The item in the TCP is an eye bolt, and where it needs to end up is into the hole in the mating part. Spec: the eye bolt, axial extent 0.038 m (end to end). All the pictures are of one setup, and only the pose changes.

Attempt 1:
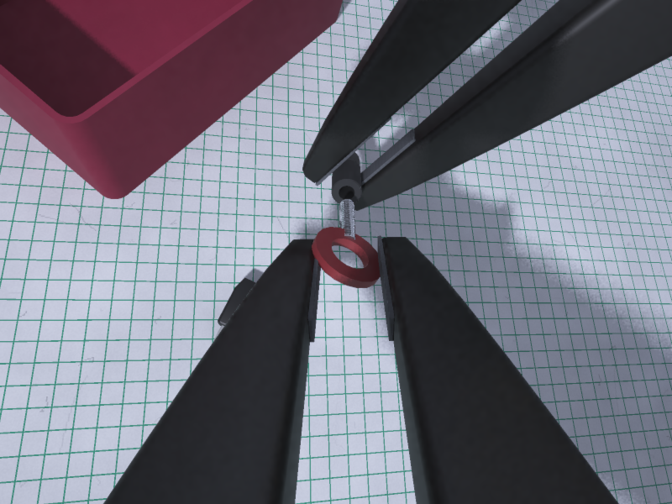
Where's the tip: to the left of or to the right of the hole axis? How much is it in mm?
0.0 mm

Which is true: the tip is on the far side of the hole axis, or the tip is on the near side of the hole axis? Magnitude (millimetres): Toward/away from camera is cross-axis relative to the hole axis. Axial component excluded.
0.0 mm

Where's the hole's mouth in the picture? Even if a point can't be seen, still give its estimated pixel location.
(346, 192)

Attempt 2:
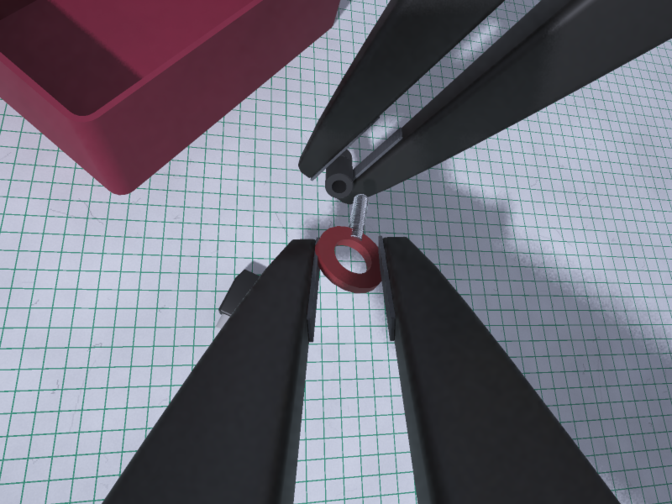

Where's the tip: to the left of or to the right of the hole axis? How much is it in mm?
7.7 mm right

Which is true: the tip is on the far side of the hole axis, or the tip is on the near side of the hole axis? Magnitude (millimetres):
6.1 mm to the near side

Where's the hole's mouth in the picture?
(339, 186)

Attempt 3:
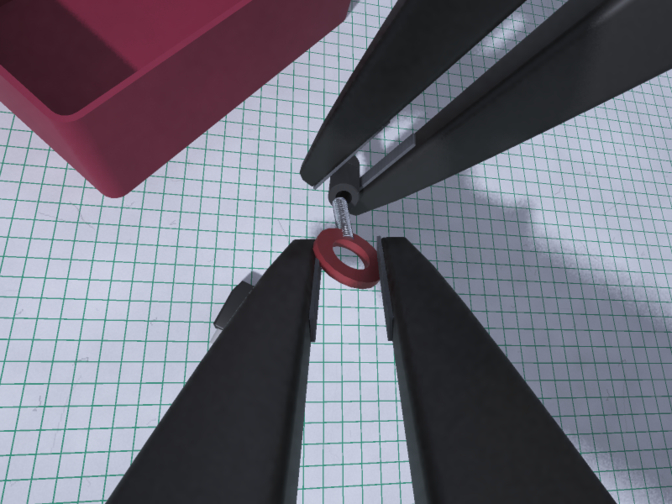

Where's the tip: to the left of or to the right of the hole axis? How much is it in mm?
1.3 mm left

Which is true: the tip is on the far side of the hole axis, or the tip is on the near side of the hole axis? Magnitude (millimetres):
0.2 mm to the far side

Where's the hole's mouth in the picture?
(343, 197)

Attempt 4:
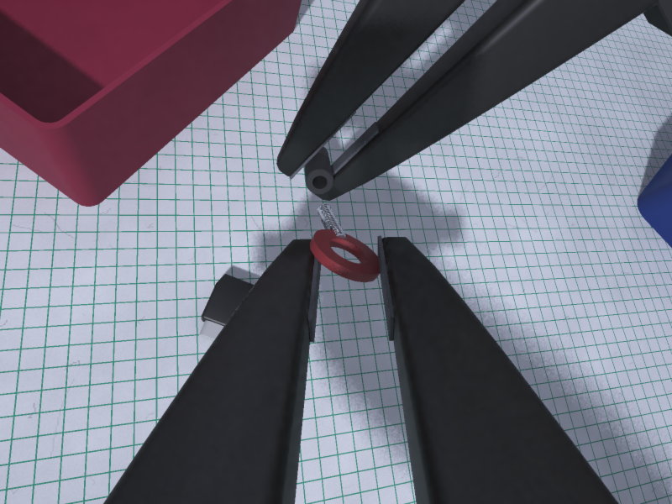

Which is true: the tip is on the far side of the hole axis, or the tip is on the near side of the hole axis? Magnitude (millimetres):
1.5 mm to the near side

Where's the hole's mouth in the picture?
(319, 182)

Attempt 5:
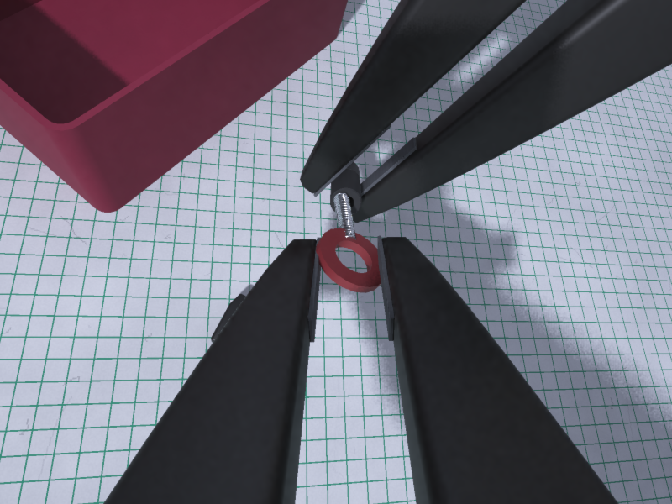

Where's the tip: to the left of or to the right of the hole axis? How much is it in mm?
1.6 mm left

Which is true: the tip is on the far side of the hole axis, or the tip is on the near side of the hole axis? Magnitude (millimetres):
2.5 mm to the near side

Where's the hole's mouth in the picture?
(345, 202)

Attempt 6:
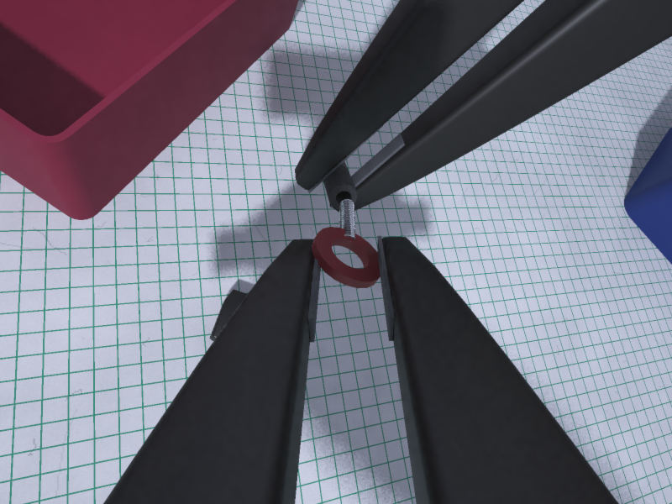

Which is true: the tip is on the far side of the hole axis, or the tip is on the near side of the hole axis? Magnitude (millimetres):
4.4 mm to the near side

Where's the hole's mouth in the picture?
(343, 197)
